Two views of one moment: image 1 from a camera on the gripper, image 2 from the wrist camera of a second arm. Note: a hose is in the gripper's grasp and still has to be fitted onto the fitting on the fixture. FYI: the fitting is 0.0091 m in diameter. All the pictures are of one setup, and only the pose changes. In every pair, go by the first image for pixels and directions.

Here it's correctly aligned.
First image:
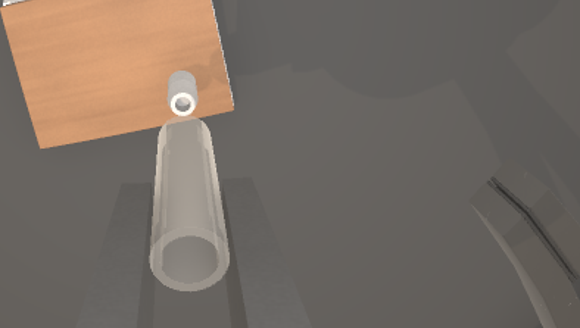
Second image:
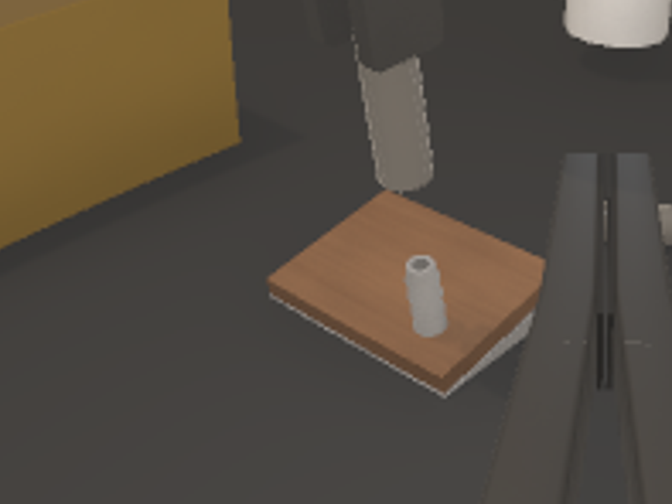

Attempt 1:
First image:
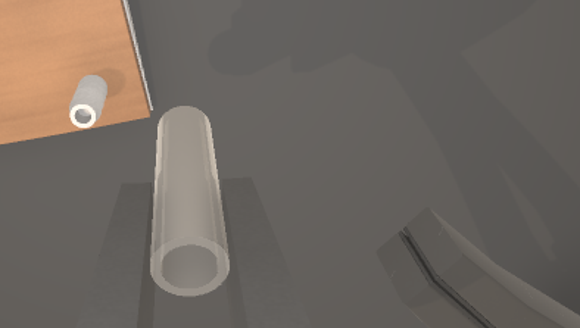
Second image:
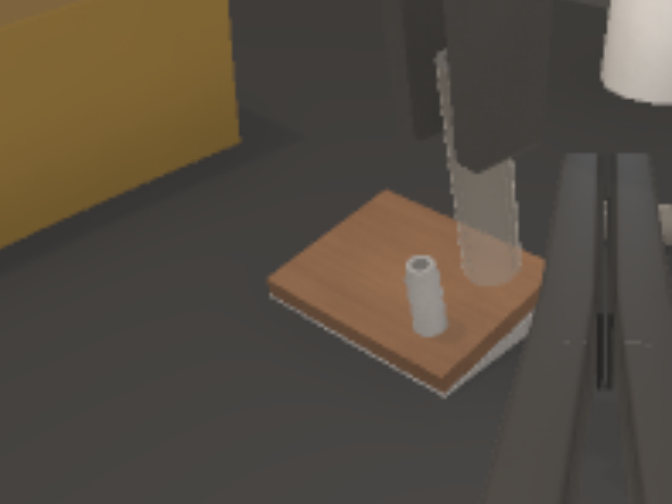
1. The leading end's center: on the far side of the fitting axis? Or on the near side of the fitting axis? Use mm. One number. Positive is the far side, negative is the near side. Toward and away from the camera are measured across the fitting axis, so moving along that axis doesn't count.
-7.1

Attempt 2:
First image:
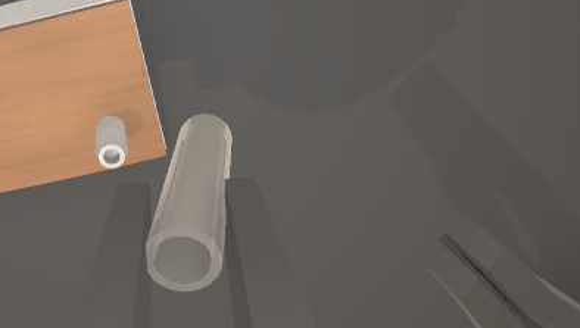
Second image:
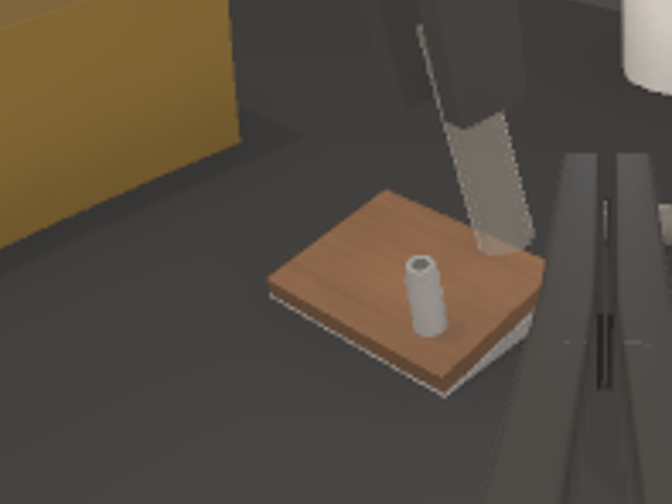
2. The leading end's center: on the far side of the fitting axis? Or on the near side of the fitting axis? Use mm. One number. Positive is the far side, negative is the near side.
-5.1

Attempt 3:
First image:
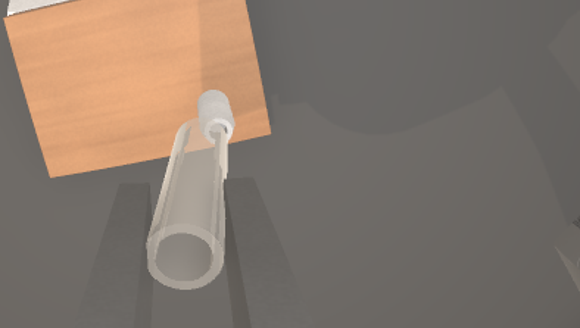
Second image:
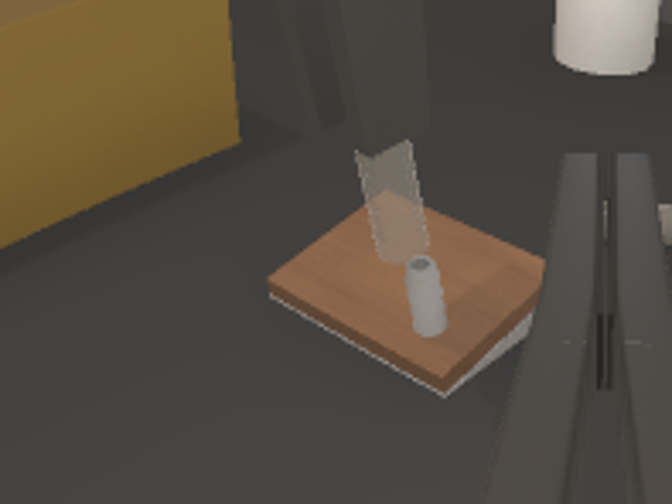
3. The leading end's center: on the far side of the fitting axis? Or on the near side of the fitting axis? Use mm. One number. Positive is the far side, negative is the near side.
0.7
